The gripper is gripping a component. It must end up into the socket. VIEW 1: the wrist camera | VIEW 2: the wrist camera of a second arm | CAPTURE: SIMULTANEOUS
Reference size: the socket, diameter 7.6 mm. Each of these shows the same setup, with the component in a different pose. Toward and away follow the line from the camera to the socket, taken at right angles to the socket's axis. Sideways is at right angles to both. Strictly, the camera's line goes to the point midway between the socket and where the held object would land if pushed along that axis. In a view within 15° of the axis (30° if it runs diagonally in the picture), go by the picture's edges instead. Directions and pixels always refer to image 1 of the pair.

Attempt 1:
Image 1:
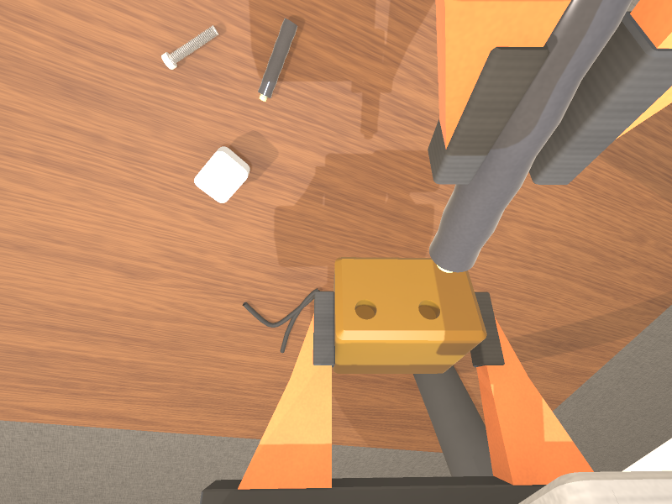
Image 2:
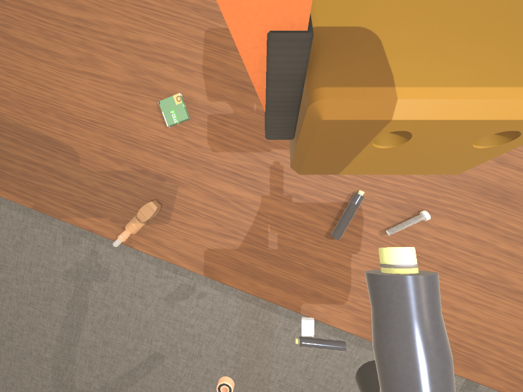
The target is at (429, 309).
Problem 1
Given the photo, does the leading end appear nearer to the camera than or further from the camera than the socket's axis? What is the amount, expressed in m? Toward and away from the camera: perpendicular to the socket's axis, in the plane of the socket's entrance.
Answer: further, 0.004 m
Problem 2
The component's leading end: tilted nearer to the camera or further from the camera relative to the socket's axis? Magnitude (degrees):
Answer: nearer, 2°
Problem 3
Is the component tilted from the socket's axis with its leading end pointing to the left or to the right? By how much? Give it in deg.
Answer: right, 3°
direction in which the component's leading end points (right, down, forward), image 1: [-0.01, 0.62, 0.78]
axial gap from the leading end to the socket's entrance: 0.022 m

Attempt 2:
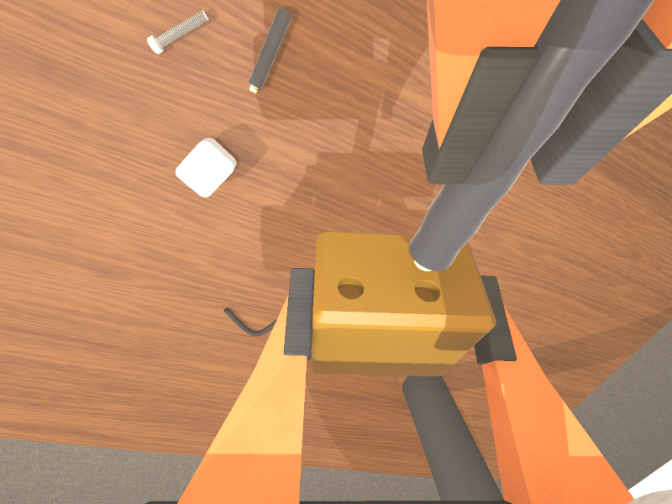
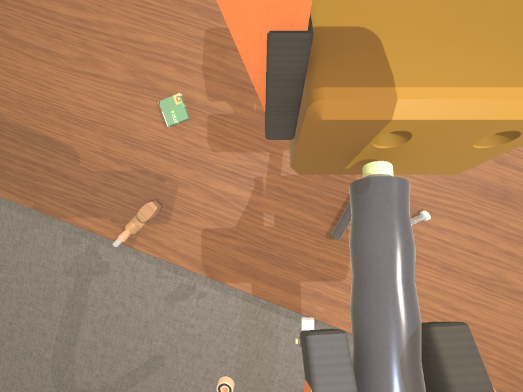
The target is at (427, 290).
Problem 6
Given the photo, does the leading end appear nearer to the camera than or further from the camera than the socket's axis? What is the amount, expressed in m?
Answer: further, 0.007 m
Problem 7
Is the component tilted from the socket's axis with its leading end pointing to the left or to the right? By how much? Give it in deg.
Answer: left, 4°
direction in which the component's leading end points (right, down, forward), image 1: [-0.16, 0.61, 0.78]
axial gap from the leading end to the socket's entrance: 0.003 m

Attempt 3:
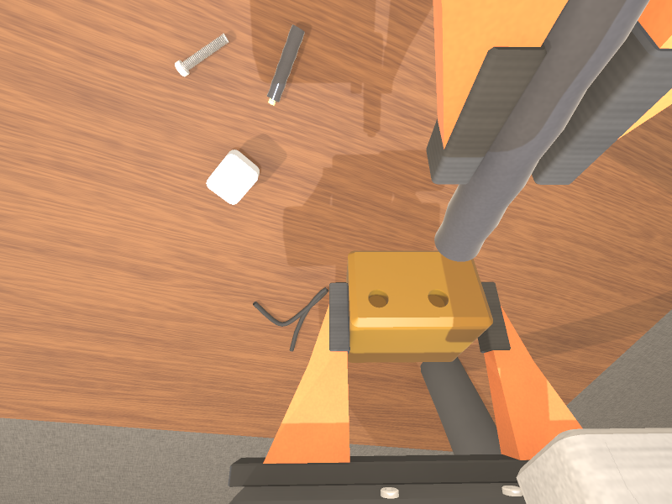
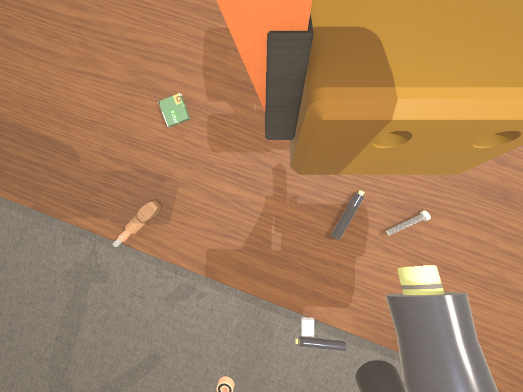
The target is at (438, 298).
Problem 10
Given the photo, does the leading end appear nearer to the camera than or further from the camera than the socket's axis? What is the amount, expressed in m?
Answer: further, 0.001 m
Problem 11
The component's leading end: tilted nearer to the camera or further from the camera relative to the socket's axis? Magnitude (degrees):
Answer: further, 5°
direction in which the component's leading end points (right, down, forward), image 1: [0.04, 0.51, 0.86]
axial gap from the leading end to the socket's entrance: 0.026 m

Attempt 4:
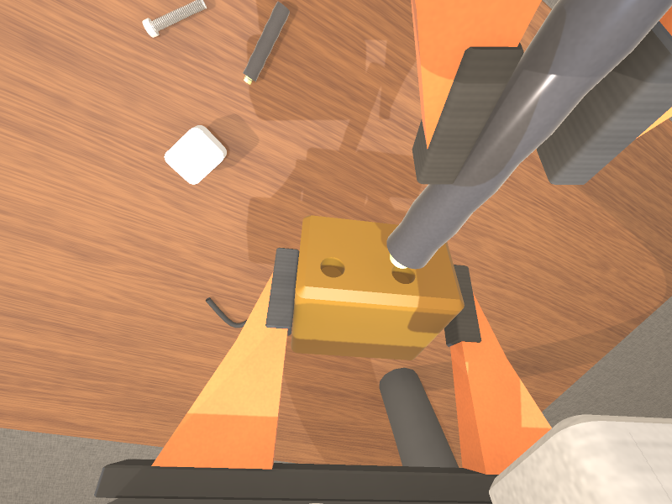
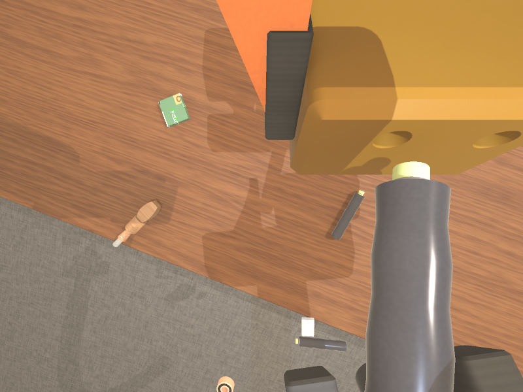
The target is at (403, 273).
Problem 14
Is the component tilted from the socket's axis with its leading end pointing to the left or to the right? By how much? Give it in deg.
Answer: left, 9°
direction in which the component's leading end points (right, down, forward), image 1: [-0.32, 0.58, 0.75]
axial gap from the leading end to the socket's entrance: 0.006 m

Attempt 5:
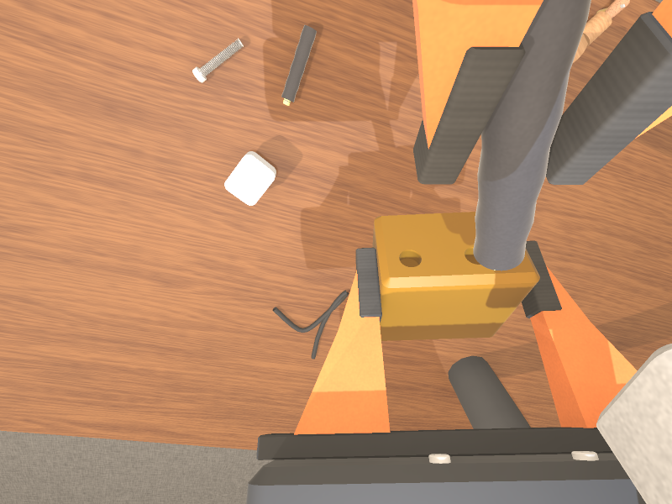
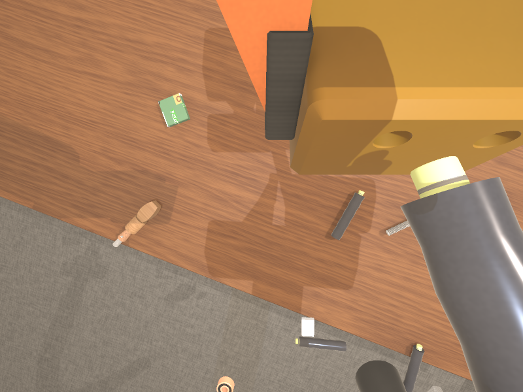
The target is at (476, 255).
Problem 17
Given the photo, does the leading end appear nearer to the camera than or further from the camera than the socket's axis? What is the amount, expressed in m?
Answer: nearer, 0.008 m
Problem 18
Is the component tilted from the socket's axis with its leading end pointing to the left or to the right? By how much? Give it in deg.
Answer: right, 12°
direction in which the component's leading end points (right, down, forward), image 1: [0.29, 0.60, 0.74]
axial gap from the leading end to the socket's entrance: 0.010 m
